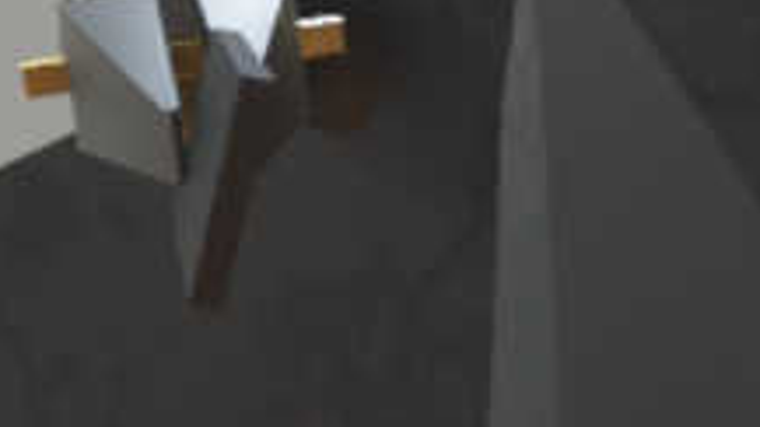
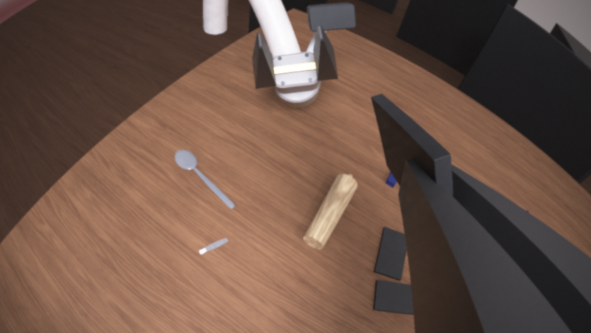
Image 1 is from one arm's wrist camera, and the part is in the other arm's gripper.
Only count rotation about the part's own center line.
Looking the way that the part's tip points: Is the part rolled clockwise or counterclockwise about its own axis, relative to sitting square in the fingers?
counterclockwise
